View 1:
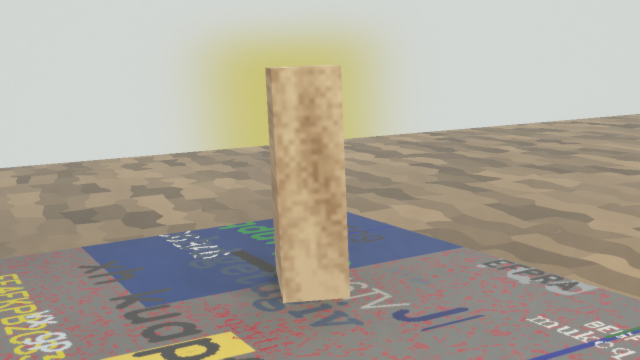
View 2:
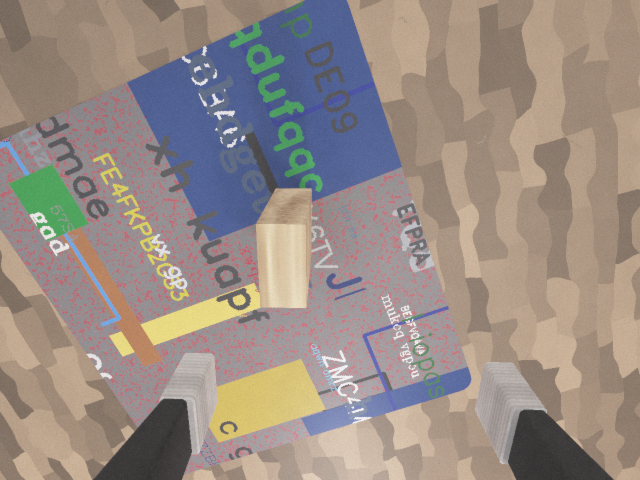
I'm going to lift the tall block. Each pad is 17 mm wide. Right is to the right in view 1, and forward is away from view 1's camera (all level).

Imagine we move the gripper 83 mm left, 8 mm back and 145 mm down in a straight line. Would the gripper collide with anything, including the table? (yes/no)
yes
